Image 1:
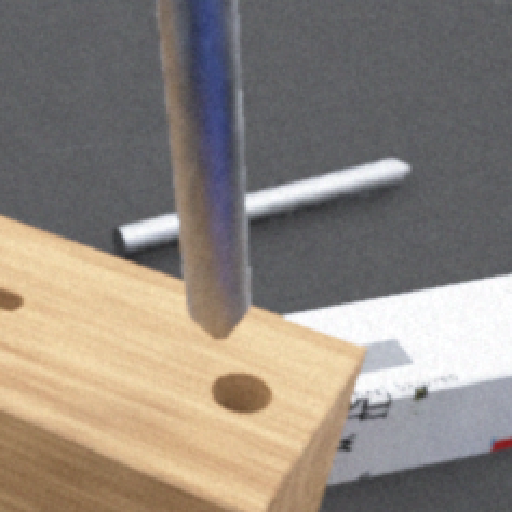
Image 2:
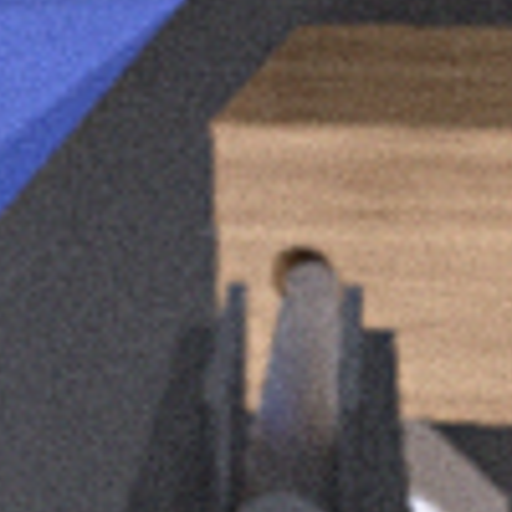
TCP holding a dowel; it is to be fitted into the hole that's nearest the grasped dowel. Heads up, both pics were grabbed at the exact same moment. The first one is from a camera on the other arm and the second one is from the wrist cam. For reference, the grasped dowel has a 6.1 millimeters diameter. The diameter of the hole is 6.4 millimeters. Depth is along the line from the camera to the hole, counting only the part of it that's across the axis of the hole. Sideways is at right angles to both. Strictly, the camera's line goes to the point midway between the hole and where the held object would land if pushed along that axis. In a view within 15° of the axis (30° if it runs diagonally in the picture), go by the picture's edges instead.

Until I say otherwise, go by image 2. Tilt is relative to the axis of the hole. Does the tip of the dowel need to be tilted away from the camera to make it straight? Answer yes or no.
no
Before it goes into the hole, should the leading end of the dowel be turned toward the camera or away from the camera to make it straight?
toward
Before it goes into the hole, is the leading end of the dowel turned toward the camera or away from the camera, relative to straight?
away
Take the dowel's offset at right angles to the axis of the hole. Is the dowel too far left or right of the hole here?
right
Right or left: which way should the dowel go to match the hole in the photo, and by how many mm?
Left, 1.7 mm
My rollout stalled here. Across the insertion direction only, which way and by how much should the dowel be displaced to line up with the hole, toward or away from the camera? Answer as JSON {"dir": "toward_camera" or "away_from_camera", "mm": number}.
{"dir": "away_from_camera", "mm": 2.8}
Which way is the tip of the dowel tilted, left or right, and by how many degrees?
Left, 3.8 degrees
